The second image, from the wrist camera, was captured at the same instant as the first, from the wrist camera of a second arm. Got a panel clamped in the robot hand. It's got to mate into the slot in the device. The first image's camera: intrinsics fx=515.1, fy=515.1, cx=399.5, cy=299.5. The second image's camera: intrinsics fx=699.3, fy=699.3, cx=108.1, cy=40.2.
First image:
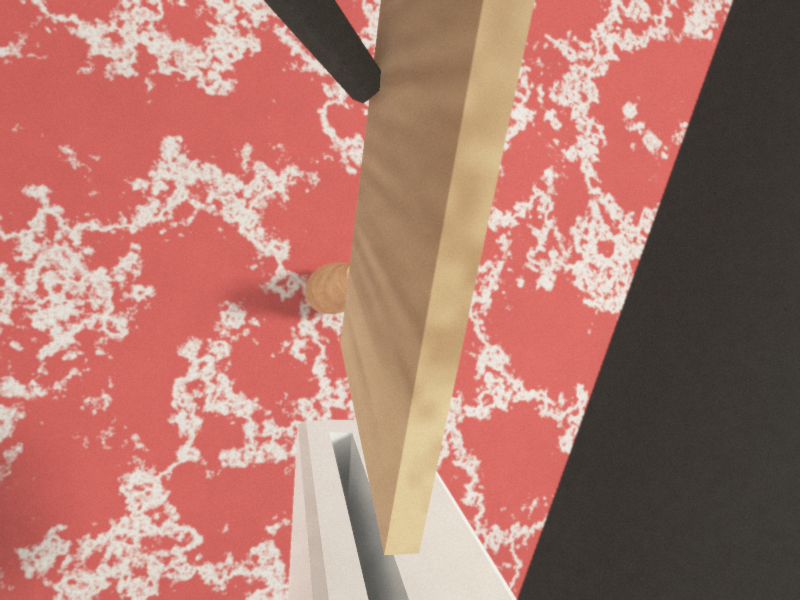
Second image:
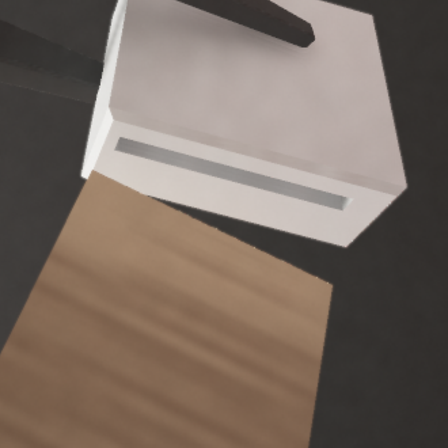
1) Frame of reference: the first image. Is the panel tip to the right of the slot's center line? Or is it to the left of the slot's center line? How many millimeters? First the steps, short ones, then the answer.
Tip at (368, 419), slot at (358, 493)
Gap along the axis ≈ 13.8 mm
Pushed straight in, it lands at (361, 512)
Its miss has a component of 4.2 px right
Scale that way ≈ 6.8 px/mm
Offset = 4.2 / 6.8 = 0.6 mm
So: right, 0.6 mm

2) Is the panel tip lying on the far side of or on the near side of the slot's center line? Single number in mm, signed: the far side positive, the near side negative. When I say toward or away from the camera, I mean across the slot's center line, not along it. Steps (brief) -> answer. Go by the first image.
The first image: tip at (368, 419), slot at (358, 493)
The second image: tip at (207, 230), slot at (234, 174)
Let g be the gap along the axis, d the offset away from the first image's camera, and s the offset to the right in the first image
s ≈ 0.6 mm
In the first image it looks 9.7 mm out along the axis: 0.88 g + 0.48 d = 9.7
In the second image it looks -4.6 mm across the axis (right is positive): 0.85 d - 0.52 s = -4.6
Solving: g = 13.8 mm, d = -5.0 mm
So: -5.0

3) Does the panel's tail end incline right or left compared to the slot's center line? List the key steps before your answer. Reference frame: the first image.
Tip at (368, 419)
30 mm back along its center line: (399, 205)
If it were straight, that would be at (384, 200)
The difference has a component of 14.4 px right
At about 8.01 px/mm, that's 14.4 / 8.01 = 1.8 mm
Its tail end leans asin(1.8 / 30) = 3° that way, so its tip points left
So: right

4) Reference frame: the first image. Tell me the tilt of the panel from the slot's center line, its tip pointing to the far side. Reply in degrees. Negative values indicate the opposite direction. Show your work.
If it were straight, the panel would be seen about 69° from end-on
It's seen about 56° from end-on
Its tail end leans 69 - 56 = 13° to the near side, so its tip points to the far side
So: +13
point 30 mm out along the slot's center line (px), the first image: (372, 299)
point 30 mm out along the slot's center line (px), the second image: (232, 326)
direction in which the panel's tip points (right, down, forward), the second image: [0.35, -0.62, 0.70]
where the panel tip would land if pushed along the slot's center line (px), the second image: (209, 167)

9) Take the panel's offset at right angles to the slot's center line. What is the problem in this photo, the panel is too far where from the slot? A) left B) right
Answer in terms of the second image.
A

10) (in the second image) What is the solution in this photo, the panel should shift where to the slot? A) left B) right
B
